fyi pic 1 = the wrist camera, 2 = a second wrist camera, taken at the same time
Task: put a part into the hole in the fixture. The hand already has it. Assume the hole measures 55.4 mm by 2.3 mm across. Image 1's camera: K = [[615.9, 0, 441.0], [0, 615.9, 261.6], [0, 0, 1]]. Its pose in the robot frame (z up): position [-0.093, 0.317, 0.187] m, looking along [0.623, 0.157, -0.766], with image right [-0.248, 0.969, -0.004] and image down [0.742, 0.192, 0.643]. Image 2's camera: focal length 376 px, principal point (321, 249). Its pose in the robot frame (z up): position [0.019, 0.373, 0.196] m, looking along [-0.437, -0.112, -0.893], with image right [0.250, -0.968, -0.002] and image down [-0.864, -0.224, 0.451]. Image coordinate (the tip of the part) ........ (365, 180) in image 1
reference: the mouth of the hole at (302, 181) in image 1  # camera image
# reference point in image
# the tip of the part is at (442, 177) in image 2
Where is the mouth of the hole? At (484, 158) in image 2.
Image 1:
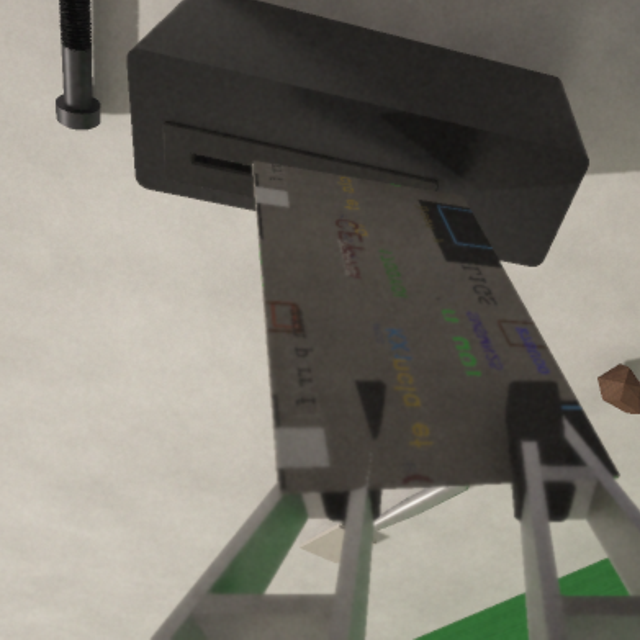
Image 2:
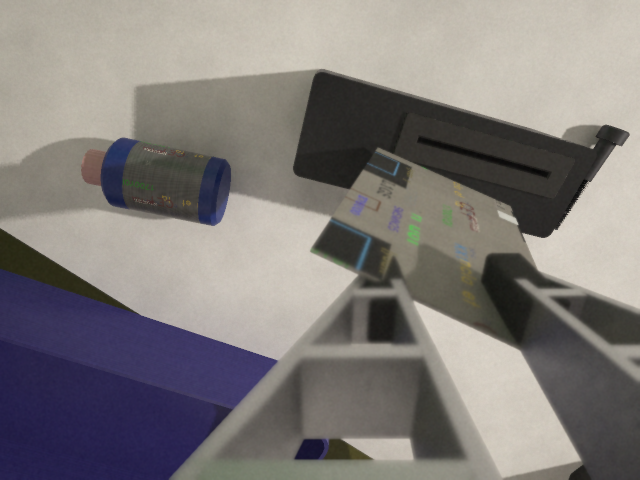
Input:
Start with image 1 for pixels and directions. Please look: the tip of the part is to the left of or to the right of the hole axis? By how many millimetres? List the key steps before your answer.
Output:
Tip at (365, 180), hole at (302, 181)
Gap along the axis ≈ 8.0 mm
Pushed straight in, it lands at (368, 164)
Its miss has a component of 59.6 px right
Scale that way ≈ 3.92 px/mm
Offset = 59.6 / 3.92 = 15.2 mm
Answer: Right, 15.2 mm
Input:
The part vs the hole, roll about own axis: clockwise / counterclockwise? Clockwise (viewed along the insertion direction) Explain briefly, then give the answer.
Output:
Across its tip, its midline runs from (258, 162) to (457, 196)
Matched to the hole, that would run from (257, 172) to (460, 188)
So it's rolled about 6° clockwise
Answer: Clockwise
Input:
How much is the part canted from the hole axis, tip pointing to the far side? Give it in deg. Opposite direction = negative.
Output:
6
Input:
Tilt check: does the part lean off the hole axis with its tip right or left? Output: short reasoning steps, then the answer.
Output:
Tip at (365, 180)
50 mm back along its center line: (411, 315)
If it were straight, that would be at (338, 326)
The difference has a component of 67.3 px right
At about 5.35 px/mm, that's 67.3 / 5.35 = 12.6 mm
Its tail end leans asin(12.6 / 50) = 15° that way, so its tip points left
Answer: Left
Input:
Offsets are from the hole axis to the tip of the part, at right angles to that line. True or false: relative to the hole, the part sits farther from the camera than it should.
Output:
False
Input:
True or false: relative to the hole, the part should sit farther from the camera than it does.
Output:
True
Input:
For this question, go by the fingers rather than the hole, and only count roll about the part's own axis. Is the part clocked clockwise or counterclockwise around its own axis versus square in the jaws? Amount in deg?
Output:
Clockwise, 20°
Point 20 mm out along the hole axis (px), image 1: (287, 227)
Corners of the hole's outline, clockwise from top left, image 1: (194, 155), (405, 200), (403, 206), (194, 162)
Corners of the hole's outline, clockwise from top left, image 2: (419, 137), (549, 172), (546, 178), (417, 142)
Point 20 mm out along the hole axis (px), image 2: (507, 171)
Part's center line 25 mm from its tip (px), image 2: (442, 199)
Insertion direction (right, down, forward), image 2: [0.00, -0.45, 0.89]
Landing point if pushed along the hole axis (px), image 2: (437, 171)
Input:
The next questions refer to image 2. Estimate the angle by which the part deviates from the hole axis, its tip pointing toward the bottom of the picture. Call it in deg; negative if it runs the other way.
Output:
-1
